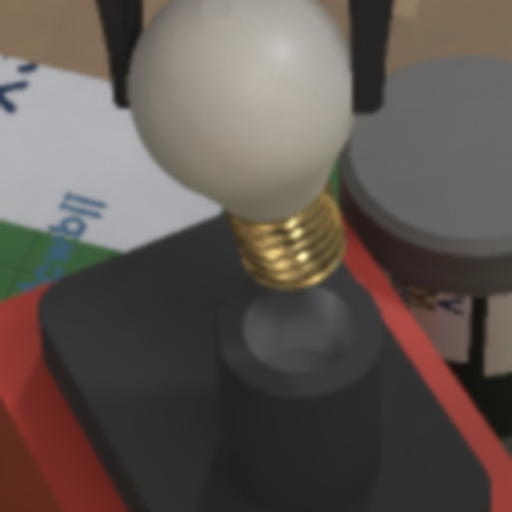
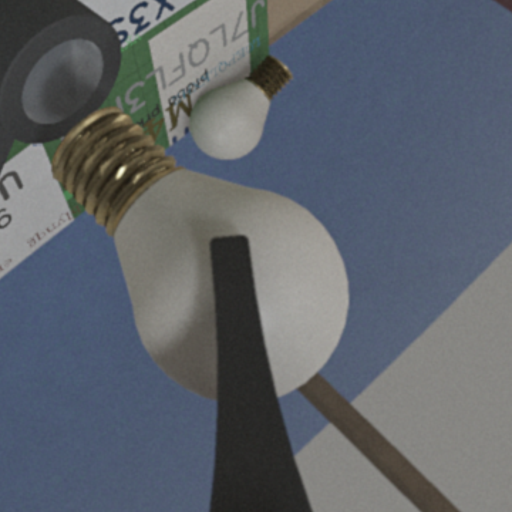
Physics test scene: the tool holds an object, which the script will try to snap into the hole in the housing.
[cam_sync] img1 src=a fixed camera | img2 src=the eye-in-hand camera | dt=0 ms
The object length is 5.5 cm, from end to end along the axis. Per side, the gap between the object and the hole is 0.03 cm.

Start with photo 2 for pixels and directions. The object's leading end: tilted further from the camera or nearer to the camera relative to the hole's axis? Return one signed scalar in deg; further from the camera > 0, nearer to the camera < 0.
-11
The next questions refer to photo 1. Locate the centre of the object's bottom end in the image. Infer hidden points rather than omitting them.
(295,251)
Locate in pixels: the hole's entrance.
(299,327)
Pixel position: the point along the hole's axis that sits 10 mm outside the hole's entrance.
(298,288)
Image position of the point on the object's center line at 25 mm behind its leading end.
(261,145)
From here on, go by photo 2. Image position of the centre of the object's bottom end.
(86,142)
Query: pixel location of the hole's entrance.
(63,82)
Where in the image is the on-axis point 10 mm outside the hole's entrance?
(96,110)
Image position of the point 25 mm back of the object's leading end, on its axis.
(186,241)
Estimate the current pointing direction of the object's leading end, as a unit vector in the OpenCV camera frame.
[-0.68, -0.71, 0.20]
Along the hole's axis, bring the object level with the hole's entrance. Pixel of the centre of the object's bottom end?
(45,104)
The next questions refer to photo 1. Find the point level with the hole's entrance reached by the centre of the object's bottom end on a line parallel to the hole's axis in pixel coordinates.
(296,301)
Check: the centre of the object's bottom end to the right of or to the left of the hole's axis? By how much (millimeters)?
Left, 0.3 mm
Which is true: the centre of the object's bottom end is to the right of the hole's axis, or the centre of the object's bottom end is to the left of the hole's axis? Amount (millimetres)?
Left, 0.3 mm
